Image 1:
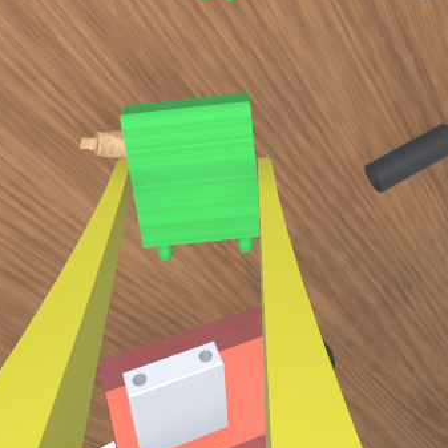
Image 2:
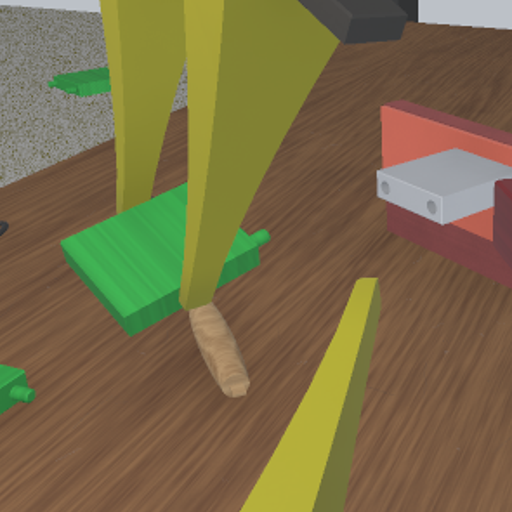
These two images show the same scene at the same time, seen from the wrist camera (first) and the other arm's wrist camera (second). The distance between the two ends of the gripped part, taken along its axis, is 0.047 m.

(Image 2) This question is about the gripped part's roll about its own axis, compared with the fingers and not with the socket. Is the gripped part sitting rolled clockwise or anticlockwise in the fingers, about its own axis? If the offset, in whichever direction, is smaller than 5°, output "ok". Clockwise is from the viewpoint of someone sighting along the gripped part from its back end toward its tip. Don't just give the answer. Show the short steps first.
Across its tip, its midline runs from x=217, y=187 to x=271, y=238
Square in the fingers, that would run from x=217, y=185 to x=271, y=239
So it's rolled about 2° anticlockwise
So: ok

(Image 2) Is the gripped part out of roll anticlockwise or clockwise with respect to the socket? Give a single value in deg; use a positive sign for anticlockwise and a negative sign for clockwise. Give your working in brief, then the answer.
Across its tip, its midline runs from x=217, y=187 to x=271, y=238
Matched to the socket, that would run from x=220, y=199 to x=269, y=225
So it's rolled about 19° clockwise
So: -19

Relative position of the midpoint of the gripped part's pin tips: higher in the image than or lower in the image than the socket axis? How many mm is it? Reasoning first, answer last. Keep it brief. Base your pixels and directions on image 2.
Tip at x=244, y=212, socket at x=407, y=197
Gap along the axis ≈ 52.9 mm
Pushed straight in, it lands at x=382, y=171
Its miss has a component of 31.8 px toward the top of the picture
Scale that way ≈ 2.96 px/mm
Offset = 31.8 / 2.96 = 10.7 mm
So: 10.7 mm higher

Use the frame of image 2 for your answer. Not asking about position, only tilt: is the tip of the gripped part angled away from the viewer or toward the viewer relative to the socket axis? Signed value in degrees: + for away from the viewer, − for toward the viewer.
-6

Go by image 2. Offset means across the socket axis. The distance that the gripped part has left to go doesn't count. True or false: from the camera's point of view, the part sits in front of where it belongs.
False

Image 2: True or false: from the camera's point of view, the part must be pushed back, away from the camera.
False

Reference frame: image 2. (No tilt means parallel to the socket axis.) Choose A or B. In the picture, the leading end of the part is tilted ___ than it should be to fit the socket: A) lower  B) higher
B

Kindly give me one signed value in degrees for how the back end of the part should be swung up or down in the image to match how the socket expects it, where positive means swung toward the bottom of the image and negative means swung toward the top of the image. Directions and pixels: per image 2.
-10°
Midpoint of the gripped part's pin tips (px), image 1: x=205, y=253
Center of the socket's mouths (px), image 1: x=173, y=367
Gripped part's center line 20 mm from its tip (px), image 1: x=197, y=193
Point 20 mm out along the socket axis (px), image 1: x=167, y=328
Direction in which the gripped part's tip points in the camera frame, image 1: [0.11, 0.94, 0.33]
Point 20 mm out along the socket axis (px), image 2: x=360, y=212
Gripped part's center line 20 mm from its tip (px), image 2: x=183, y=242
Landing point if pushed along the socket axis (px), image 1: x=215, y=367

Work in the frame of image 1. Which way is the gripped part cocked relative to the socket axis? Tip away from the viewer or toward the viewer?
Toward
